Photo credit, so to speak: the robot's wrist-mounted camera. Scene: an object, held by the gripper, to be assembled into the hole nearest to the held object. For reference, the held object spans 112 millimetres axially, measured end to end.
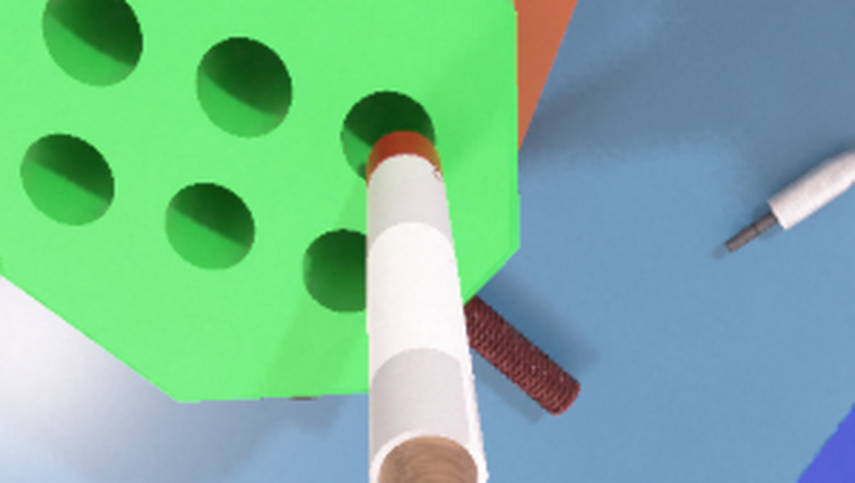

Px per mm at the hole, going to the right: 6.6
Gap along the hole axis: 0.4 mm
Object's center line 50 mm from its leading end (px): (415, 313)
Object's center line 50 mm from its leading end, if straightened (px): (394, 303)
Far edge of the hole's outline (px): (384, 186)
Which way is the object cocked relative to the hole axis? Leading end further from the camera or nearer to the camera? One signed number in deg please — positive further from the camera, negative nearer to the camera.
-1.1
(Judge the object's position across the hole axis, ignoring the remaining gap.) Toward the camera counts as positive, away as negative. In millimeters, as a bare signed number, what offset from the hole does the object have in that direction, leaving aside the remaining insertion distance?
-3.7
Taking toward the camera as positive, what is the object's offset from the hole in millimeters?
-3.7 mm
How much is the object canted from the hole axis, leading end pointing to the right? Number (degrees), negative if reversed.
-3.0
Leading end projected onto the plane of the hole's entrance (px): (404, 166)
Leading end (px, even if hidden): (404, 166)
